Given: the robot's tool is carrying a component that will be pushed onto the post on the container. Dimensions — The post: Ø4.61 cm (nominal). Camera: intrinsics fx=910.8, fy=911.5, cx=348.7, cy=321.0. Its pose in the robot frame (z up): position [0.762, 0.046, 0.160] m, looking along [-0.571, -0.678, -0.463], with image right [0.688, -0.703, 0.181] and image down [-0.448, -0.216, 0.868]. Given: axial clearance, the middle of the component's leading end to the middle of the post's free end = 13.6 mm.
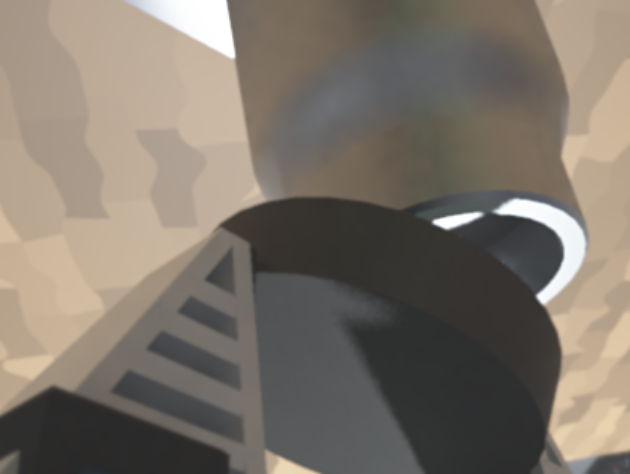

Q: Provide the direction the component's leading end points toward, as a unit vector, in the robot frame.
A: [0.25, -0.40, -0.88]
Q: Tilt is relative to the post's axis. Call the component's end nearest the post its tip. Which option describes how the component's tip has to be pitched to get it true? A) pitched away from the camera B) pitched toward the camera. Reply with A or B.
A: B
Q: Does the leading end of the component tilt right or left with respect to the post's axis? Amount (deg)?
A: 26° right
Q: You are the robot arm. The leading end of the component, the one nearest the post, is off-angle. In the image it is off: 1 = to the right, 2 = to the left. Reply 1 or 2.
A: 1
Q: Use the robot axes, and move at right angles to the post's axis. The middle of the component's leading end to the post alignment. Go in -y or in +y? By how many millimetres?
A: 21.5 mm -y
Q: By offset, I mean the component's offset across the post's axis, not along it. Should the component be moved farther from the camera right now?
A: Yes
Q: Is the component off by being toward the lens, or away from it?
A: Toward the lens, 17.7 mm.
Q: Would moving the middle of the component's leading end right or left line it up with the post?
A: right
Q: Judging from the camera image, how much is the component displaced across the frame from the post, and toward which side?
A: 12.3 mm toward the left
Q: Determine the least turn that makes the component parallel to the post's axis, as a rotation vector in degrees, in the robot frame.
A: [24, 15, 0]
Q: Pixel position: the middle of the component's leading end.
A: [373, 328]
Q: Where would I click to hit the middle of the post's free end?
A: [448, 283]
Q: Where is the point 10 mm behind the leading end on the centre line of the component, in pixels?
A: [352, 388]
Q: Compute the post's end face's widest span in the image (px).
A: 280
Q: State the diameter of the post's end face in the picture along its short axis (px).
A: 133
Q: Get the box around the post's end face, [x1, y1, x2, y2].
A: [313, 200, 584, 348]
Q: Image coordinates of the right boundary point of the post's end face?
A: [584, 248]
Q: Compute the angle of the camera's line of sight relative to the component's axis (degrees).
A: 57
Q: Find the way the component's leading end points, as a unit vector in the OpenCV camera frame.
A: [0.30, -0.79, 0.54]
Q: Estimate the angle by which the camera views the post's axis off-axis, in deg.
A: 62
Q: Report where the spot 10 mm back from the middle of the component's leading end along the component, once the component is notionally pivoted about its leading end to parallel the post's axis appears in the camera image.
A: [388, 394]
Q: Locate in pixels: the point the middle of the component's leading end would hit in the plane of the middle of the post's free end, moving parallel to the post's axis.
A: [355, 246]
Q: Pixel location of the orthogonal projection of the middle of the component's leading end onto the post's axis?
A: [469, 358]
